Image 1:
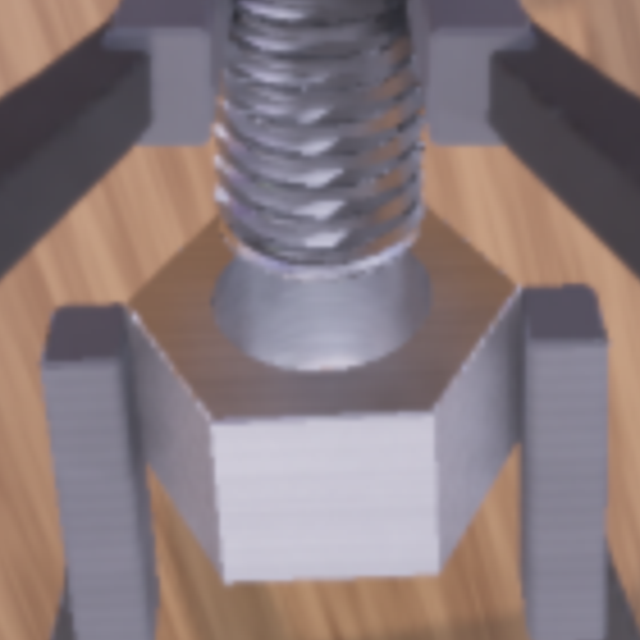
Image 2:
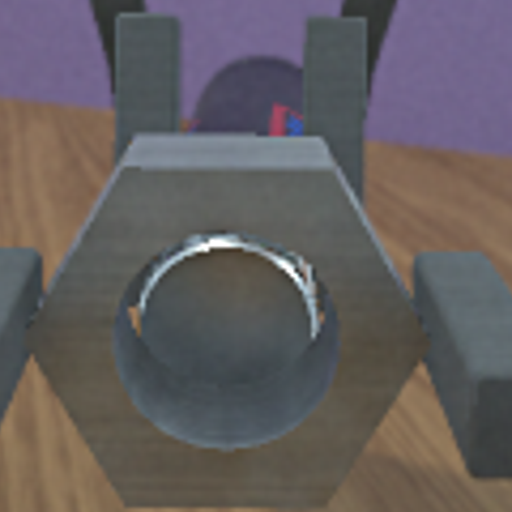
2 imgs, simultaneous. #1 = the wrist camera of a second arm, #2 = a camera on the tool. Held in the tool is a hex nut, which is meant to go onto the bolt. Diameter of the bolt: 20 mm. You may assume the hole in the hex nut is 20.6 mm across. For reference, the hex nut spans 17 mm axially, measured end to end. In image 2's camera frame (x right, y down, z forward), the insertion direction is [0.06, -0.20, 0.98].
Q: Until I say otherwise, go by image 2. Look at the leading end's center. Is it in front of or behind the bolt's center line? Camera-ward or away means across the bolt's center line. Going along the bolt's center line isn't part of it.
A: In front

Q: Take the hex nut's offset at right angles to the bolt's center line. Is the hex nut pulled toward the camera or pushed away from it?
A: pulled

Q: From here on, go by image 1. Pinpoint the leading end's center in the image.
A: [321, 293]

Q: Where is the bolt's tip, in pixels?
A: [319, 221]

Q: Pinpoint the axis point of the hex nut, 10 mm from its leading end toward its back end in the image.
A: [326, 382]

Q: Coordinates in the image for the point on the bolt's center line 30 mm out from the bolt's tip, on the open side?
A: [319, 474]

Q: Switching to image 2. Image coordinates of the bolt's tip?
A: [226, 330]

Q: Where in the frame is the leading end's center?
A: [226, 289]

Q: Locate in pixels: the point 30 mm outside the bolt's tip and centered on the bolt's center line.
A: [208, 438]

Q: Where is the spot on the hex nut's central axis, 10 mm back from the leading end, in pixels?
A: [226, 319]

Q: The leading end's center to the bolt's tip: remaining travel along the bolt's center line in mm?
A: 3.9 mm

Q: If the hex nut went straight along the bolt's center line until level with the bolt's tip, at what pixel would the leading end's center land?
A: [228, 279]

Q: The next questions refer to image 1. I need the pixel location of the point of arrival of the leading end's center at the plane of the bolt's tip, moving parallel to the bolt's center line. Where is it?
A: [321, 258]
